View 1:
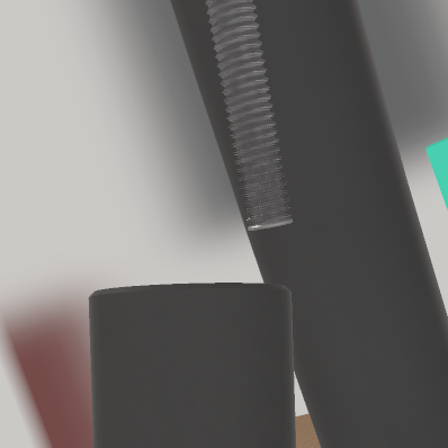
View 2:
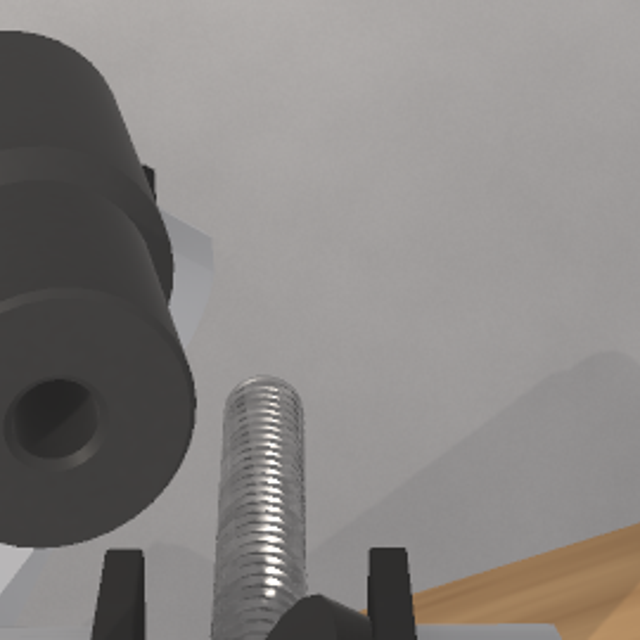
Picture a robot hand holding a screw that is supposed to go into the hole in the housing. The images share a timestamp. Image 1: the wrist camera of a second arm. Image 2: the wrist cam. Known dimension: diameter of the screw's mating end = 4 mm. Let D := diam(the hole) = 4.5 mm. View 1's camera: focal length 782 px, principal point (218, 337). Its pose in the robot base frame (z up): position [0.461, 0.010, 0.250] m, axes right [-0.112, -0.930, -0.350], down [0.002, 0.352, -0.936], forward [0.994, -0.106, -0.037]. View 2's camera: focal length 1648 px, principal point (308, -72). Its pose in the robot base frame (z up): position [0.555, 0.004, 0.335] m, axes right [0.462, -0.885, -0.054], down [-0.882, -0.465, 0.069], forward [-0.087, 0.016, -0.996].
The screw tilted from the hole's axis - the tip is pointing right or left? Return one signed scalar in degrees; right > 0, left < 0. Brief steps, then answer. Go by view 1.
Tip at (270, 226)
10 mm back along its center line: (248, 105)
If it were straight, that would be at (266, 107)
The difference has a component of 18.8 px left
At about 12.09 px/mm, that's 18.8 / 12.09 = 1.6 mm
Its rear end leans asin(1.6 / 10) = 9° that way, so its tip points right
So: 9
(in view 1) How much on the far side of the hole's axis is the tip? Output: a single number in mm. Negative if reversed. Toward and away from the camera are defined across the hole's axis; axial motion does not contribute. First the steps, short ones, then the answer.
View 1: tip at (270, 226), hole at (190, 289)
View 2: tip at (264, 408), hole at (56, 423)
Let g be the gap along the axis, d the offset away from view 1's camera, and s the offset to the right in view 1
s ≈ 6.5 mm
In view 1 it looks 5.1 mm out along the axis: 1.0 g - 0.06 d = 5.1
In view 2 it looks 10.1 mm across the axis (right is positive): 0.69 d + 0.73 s = 10.1
Solving: g = 5.6 mm, d = 7.8 mm
So: 7.8
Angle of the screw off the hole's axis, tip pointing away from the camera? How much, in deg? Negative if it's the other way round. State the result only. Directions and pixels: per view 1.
9
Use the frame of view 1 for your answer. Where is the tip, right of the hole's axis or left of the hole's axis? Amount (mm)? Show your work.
Tip at (270, 226), hole at (190, 289)
Gap along the axis ≈ 5.6 mm
Pushed straight in, it lands at (272, 293)
Its miss has a component of 81.8 px right
Scale that way ≈ 12.68 px/mm
Offset = 81.8 / 12.68 = 6.5 mm
So: right, 6.5 mm
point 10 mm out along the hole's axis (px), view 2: (76, 532)
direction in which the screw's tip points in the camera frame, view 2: [-0.01, -0.26, 0.97]
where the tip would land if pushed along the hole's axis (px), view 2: (242, 357)
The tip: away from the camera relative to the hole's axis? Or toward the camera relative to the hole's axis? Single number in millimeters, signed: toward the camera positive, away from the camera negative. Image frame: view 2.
0.2
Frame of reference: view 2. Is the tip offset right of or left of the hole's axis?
right
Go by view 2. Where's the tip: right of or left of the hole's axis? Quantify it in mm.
right, 10.2 mm
